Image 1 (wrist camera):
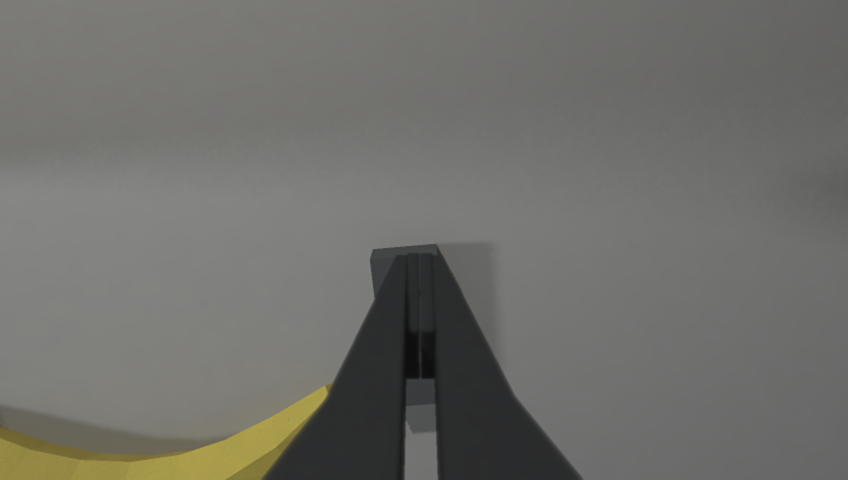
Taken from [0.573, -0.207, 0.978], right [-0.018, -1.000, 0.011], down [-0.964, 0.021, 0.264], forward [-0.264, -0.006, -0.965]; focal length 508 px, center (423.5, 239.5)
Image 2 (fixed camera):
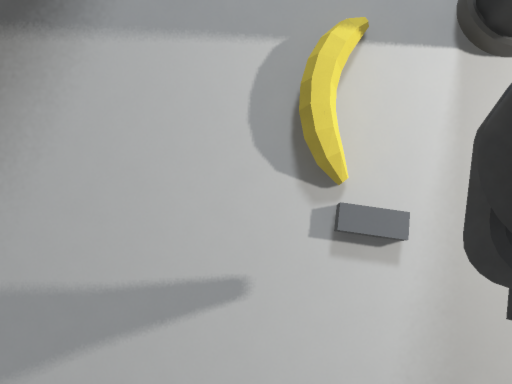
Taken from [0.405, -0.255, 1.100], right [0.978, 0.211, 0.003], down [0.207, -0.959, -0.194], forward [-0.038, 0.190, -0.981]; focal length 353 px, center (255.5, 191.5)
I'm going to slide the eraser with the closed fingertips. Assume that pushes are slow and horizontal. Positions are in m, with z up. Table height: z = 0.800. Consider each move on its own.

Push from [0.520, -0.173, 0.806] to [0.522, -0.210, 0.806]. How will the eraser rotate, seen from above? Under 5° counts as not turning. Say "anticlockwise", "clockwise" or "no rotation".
clockwise

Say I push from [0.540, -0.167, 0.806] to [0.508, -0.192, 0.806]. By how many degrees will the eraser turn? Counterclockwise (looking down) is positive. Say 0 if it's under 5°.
-10
